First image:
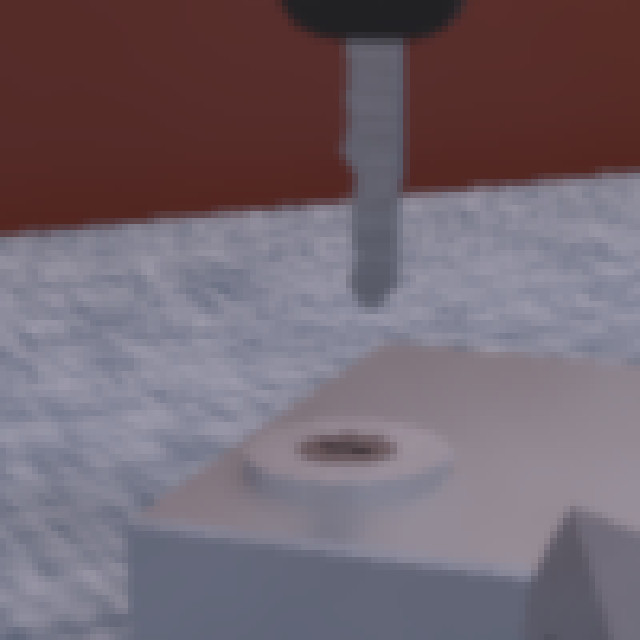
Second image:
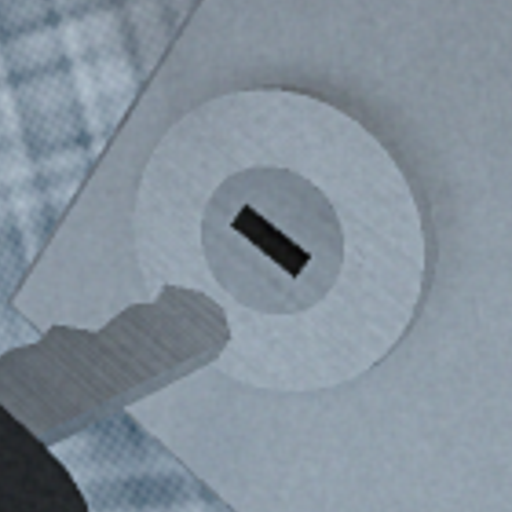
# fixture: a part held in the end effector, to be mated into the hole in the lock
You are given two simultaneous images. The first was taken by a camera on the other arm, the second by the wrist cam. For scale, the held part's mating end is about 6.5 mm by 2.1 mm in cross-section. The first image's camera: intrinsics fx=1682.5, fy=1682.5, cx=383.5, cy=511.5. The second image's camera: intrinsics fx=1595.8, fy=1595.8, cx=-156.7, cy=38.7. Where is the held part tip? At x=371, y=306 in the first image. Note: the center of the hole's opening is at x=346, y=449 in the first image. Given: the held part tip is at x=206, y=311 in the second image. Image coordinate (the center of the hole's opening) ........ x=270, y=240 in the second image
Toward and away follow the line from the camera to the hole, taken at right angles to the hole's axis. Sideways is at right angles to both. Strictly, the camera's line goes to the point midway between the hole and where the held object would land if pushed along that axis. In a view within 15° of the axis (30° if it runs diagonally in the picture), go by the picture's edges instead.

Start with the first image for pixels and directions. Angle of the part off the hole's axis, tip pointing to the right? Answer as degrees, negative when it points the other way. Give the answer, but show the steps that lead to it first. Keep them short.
Tip at x=371, y=306
30 mm back along its center line: x=371, y=44
If it were straight, that would be at x=371, y=44
The difference has a component of 0.0 px to the left
At about 8.92 px/mm, that's 0.0 / 8.92 = 0.0 mm
Its tail end leans asin(0.0 / 30) = 0° that way
Answer: 0

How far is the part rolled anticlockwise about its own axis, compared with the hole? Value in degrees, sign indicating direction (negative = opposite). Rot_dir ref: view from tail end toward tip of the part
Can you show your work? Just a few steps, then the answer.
Across its tip, its midline runs from x=363, y=306 to x=379, y=307
Matched to the hole, that would run from x=364, y=306 to x=379, y=307
So it's rolled about 2° anticlockwise
Answer: +2

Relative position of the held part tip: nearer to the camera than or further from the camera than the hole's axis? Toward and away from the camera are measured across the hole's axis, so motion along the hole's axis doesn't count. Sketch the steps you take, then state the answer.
The first image: tip at x=371, y=306, hole at x=346, y=449
The second image: tip at x=206, y=311, hole at x=270, y=240
Let g be the gap along the axis, d the offset away from the first image's camera, and s the offset to the right in the first image
s ≈ 3.1 mm
In the first image it looks 16.8 mm out along the axis: 0.95 g + 0.31 d = 16.8
In the second image it looks 2.9 mm across the axis (down is positive): -0.76 d + 0.65 s = 2.9
Solving: g = 18.1 mm, d = -1.2 mm
Answer: nearer
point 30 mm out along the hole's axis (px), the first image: x=345, y=203
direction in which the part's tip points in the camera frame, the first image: [0.00, 0.94, 0.34]
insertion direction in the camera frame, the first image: [0.00, 0.94, 0.34]
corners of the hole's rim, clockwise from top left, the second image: x=245, y=202, x=312, y=256, x=295, y=279, x=230, y=225
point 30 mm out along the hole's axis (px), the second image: x=94, y=312
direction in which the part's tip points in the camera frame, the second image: [0.61, -0.07, 0.79]
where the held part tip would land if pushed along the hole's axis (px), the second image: x=301, y=267
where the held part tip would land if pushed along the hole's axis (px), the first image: x=371, y=452
